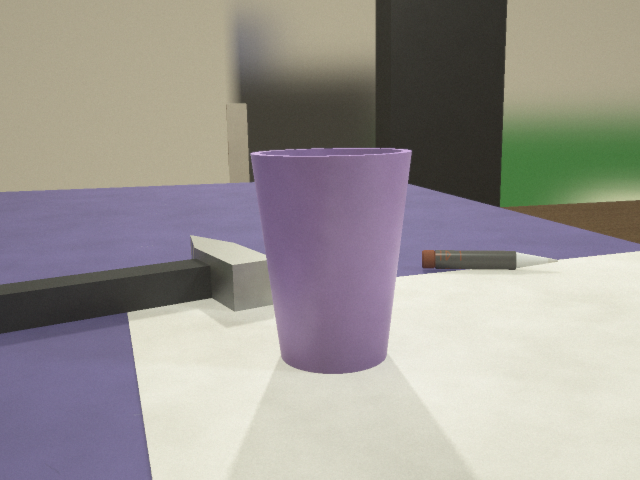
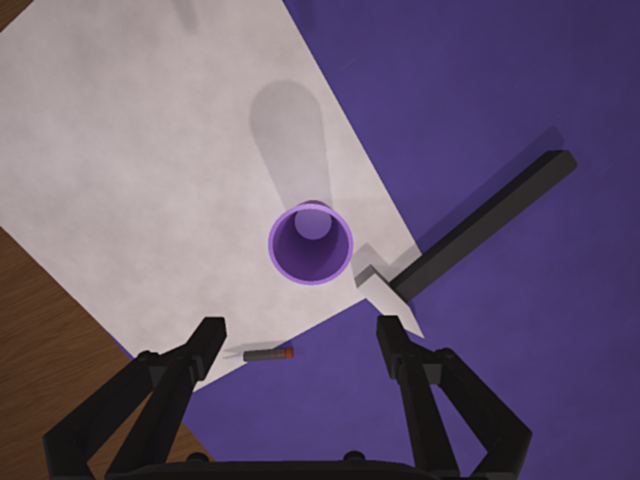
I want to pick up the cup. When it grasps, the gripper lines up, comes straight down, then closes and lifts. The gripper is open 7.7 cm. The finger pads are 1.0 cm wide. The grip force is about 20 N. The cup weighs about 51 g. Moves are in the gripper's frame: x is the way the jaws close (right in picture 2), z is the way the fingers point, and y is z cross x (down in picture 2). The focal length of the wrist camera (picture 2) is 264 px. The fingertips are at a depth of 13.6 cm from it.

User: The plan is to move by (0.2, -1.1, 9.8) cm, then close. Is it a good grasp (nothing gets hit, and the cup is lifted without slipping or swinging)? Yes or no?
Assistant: Yes
